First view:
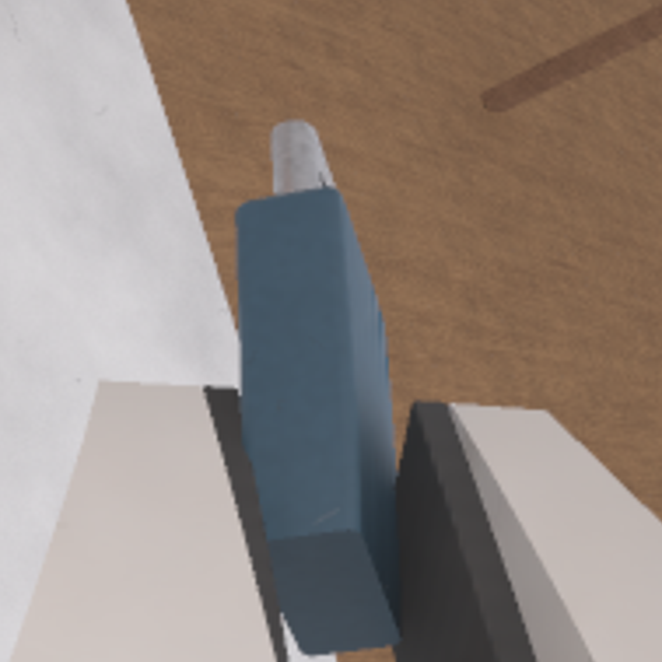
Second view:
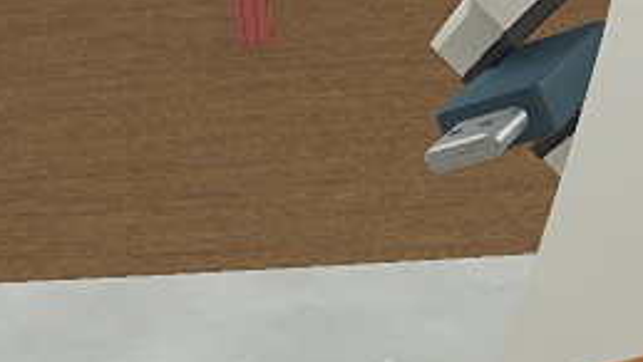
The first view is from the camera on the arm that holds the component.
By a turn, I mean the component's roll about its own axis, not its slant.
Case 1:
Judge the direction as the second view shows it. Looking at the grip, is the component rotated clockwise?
yes
